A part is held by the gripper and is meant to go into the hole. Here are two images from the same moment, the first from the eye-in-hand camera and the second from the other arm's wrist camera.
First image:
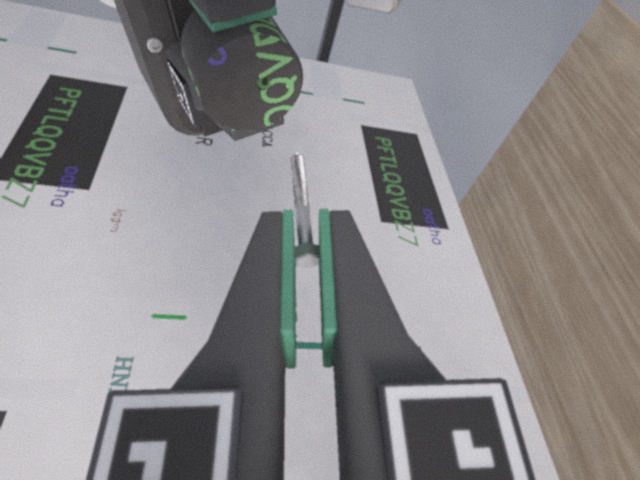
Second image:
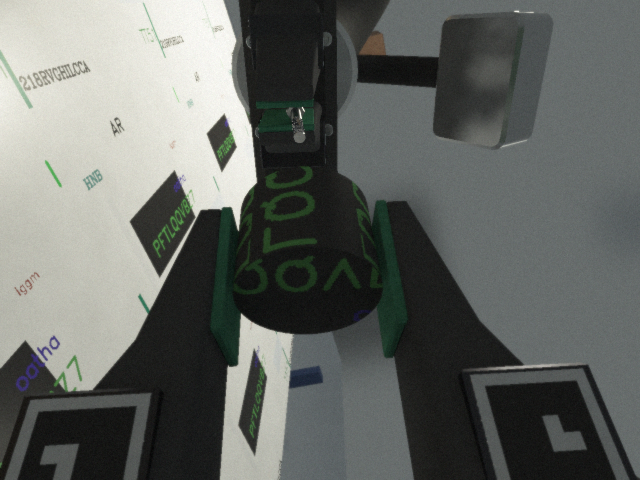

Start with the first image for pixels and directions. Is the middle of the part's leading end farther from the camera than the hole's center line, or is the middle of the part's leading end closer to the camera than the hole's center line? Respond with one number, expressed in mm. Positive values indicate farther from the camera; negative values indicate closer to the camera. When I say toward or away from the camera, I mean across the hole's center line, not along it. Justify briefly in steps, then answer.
The first image: tip at (297, 157), hole at (263, 84)
The second image: tip at (299, 137), hole at (308, 205)
Let g be the gap along the axis, d the offset away from the first image's camera, and s the offset to the right in the first image
s ≈ -1.2 mm
In the first image it looks 16.2 mm out along the axis: 0.6 g + 0.8 d + 0.01 s = 16.2
In the second image it looks -1.3 mm across the axis (right is positive): -0.94 d + 0.34 s = -1.3
Solving: g = 25.8 mm, d = 0.9 mm
So: +0.9
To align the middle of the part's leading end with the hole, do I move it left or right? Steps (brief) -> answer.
Tip at (297, 157), hole at (263, 84)
Gap along the axis ≈ 25.5 mm
Pushed straight in, it lands at (260, 89)
Its miss has a component of 4.9 px left
Scale that way ≈ 4.1 px/mm
Offset = 4.9 / 4.1 = 1.2 mm
So: Right
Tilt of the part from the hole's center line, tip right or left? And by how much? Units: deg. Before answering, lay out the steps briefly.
Tip at (297, 157)
20 mm back along its center line: (304, 235)
If it were straight, that would be at (333, 227)
The difference has a component of 29.3 px left
At about 5.28 px/mm, that's 29.3 / 5.28 = 5.5 mm
Its back end leans asin(5.5 / 20) = 16° that way, so its tip points right
So: Right, 16°
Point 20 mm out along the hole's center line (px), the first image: (291, 136)
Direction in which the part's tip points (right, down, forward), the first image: [-0.10, -0.84, 0.54]
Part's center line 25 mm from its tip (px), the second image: (295, 110)
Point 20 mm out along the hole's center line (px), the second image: (305, 147)
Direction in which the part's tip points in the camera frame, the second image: [0.09, 0.52, -0.85]
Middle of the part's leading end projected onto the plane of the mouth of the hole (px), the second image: (302, 208)
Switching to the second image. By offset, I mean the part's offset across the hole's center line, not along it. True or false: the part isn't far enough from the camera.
False
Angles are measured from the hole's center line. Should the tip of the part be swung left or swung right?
It should be swung left.
